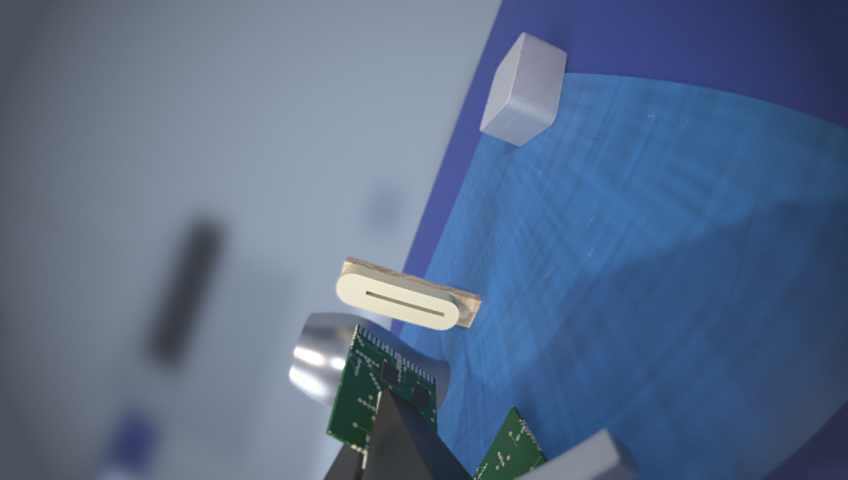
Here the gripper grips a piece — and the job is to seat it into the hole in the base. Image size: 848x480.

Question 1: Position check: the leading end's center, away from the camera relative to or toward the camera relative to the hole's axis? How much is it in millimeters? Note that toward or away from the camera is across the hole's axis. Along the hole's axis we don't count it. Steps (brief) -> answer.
Leading end at (397, 354), hole at (405, 304)
Gap along the axis ≈ 35.3 mm
Pushed straight in, it lands at (401, 306)
Its miss has a component of 2.5 px away from the camera
Scale that way ≈ 1.9 px/mm
Offset = 2.5 / 1.9 = 1.3 mm
=> away, 1.3 mm

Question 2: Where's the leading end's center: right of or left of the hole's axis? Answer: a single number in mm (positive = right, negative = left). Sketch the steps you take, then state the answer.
Leading end at (397, 354), hole at (405, 304)
Gap along the axis ≈ 35.3 mm
Pushed straight in, it lands at (401, 306)
Its miss has a component of 4.4 px left
Scale that way ≈ 2.2 px/mm
Offset = 4.4 / 2.2 = 2.0 mm
=> -2.0

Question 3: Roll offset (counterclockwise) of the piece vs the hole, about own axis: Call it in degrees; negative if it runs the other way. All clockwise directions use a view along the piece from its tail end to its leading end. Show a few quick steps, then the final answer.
Across its leading end, its midline runs from (357, 325) to (433, 379)
Matched to the hole, that would run from (347, 340) to (445, 366)
So it's rolled about 26° clockwise
=> -26

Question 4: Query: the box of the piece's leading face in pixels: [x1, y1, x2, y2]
[355, 323, 435, 380]

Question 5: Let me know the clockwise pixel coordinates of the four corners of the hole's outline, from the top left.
(366, 290), (445, 313), (444, 317), (365, 294)

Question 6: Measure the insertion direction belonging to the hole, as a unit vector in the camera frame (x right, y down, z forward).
[-0.02, -0.31, 0.95]

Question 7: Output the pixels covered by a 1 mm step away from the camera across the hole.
1.9

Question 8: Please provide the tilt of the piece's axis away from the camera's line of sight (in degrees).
42°

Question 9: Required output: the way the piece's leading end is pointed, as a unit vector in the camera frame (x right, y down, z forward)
[0.00, -0.36, 0.93]
